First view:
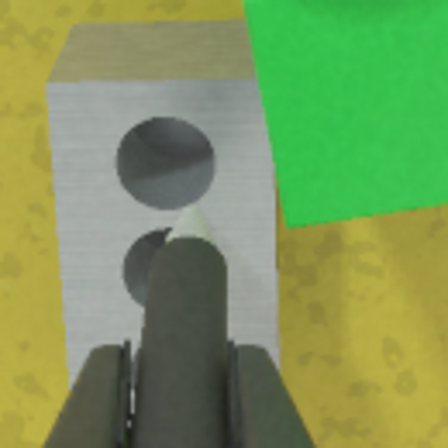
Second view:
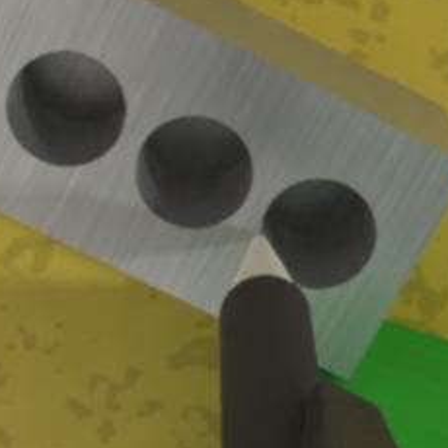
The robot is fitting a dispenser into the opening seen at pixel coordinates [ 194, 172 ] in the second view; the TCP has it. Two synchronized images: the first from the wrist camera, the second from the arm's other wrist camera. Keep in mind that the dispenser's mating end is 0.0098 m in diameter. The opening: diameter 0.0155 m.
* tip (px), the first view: [192, 210]
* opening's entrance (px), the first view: [171, 272]
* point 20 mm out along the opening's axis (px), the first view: [161, 333]
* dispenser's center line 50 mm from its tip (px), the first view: [183, 359]
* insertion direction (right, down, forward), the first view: [0.06, -0.34, 0.94]
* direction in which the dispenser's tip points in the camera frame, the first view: [0.03, -0.30, 0.95]
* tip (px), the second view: [259, 241]
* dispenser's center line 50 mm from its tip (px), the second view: [273, 421]
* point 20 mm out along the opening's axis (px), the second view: [189, 220]
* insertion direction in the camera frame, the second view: [-0.03, -0.29, 0.96]
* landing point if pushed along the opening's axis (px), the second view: [259, 236]
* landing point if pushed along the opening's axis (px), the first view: [192, 204]

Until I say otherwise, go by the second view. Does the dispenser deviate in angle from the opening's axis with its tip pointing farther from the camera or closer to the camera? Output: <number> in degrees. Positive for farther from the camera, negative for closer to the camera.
-3

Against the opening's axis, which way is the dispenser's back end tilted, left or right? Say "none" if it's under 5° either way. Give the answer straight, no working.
none

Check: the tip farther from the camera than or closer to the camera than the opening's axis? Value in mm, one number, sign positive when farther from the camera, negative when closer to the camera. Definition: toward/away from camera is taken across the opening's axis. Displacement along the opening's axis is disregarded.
9

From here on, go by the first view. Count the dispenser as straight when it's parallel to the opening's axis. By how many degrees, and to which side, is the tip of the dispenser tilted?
2° to the left

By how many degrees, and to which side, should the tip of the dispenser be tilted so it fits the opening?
2° to the right
